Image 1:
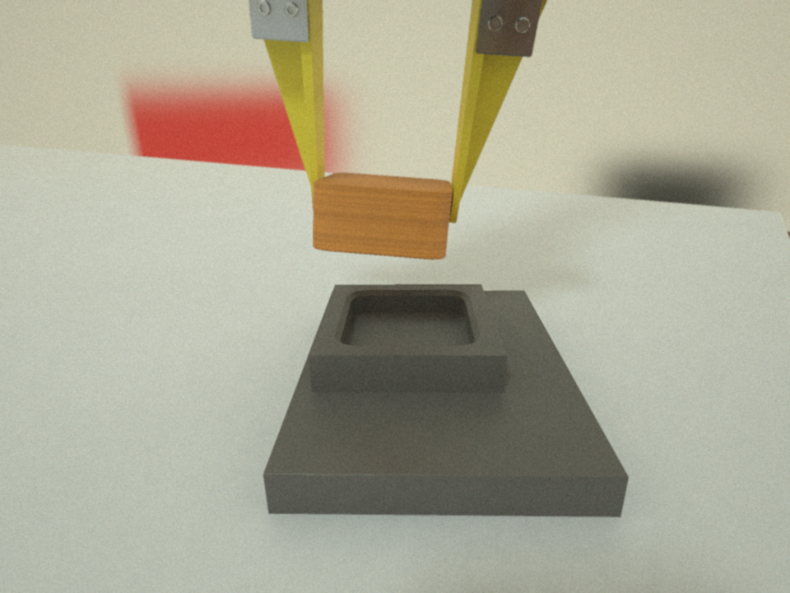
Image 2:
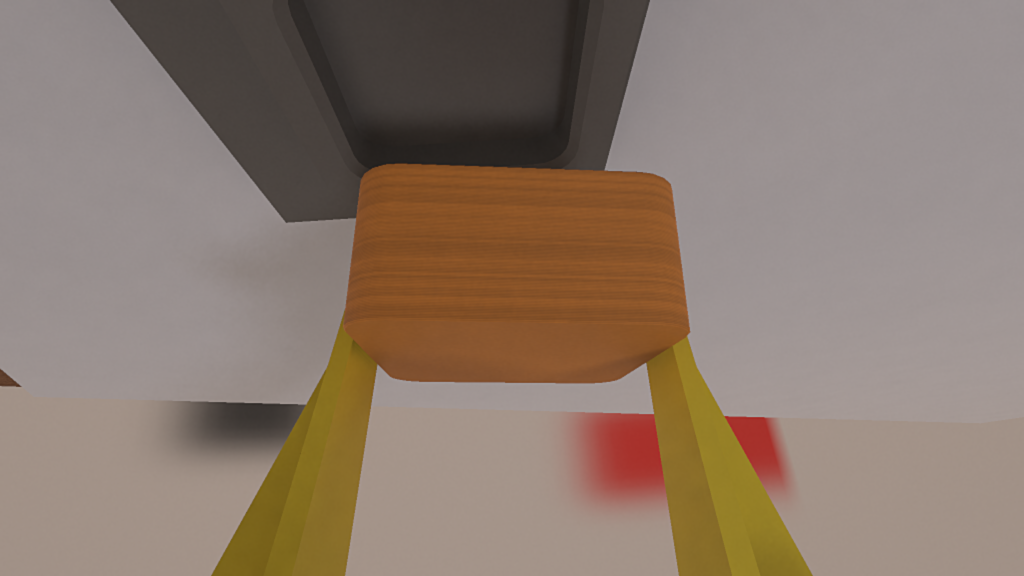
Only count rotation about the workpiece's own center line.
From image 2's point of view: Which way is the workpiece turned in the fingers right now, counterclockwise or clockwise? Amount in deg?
Clockwise, 3 degrees

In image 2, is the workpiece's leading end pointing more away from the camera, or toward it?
Away

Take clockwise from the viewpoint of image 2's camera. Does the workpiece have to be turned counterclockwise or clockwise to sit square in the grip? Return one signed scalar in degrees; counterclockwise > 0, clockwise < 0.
3
